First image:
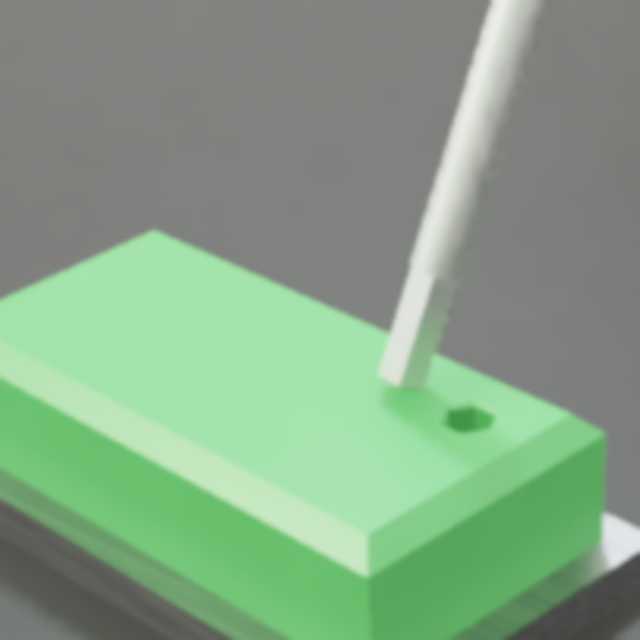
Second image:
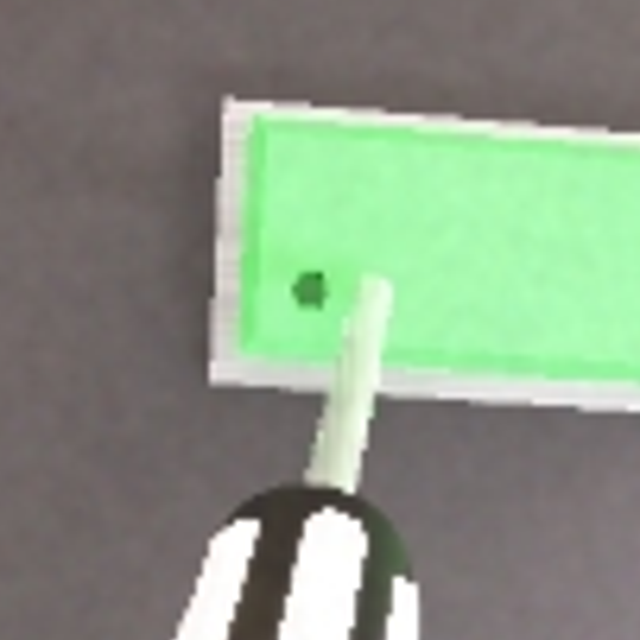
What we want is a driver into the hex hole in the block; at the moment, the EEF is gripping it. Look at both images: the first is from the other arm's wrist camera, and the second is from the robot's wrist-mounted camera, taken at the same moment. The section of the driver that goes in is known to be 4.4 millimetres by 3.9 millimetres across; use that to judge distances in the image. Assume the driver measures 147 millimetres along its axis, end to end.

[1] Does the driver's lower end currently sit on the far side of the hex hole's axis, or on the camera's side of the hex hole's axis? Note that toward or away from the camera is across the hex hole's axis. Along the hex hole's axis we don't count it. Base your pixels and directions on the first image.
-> far side

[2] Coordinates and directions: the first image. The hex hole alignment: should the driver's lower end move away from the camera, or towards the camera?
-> towards

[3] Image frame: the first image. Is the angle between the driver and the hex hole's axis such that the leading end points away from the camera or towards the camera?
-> towards

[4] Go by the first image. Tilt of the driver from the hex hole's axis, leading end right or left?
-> left

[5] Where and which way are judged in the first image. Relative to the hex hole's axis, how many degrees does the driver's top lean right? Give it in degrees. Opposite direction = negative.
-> 19
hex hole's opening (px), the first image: [468, 417]
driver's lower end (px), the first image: [401, 381]
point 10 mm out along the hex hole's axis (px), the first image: [465, 309]
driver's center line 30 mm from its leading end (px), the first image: [512, 32]
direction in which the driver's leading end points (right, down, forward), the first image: [-0.26, 0.88, 0.39]
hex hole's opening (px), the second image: [310, 290]
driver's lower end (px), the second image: [373, 290]
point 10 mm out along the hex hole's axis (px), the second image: [312, 283]
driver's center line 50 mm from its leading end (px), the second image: [339, 444]
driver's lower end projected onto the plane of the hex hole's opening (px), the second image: [373, 291]
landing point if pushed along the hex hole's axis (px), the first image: [401, 390]
